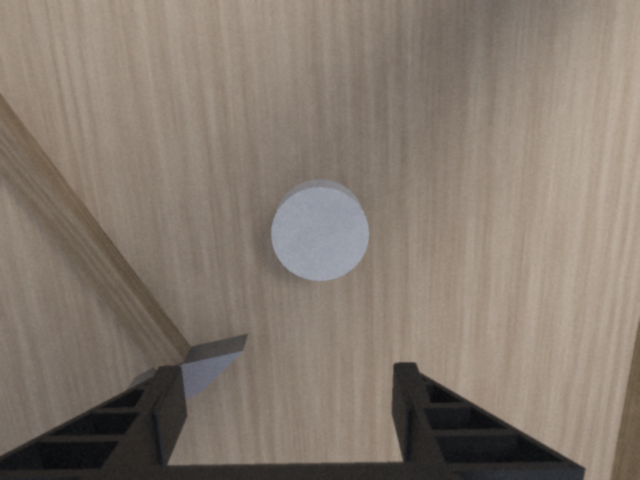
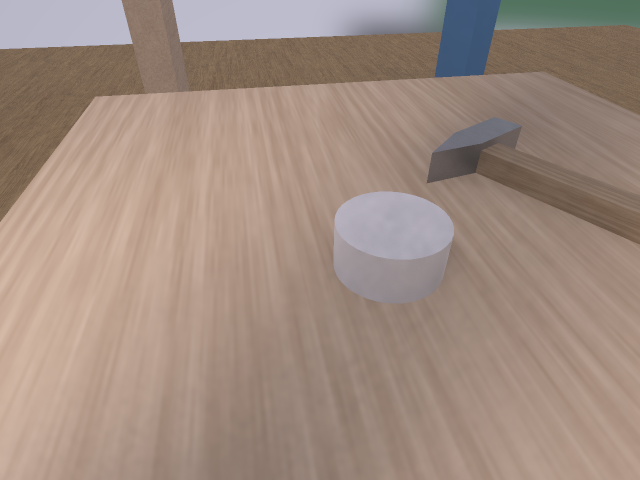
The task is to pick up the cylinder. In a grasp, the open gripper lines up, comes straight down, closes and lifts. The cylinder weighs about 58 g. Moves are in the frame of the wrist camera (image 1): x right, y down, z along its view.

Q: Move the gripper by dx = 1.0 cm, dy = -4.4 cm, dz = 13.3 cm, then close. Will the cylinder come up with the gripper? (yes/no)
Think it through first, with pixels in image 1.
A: Open fingertips: [267, 244] and [373, 242]
Their height above the table: 1.7 cm
Way in: clear.
The fingers overlap it by 1.0 cm from their tips.
Width at the pads: 5.5 cm
Once gripped, the pads press on it head-on.
Weight: about 58 g
Center of mass: [319, 229], 0.8 cm horizontally from the middle of where it's gripped
The pads can hold that.
Answer: yes
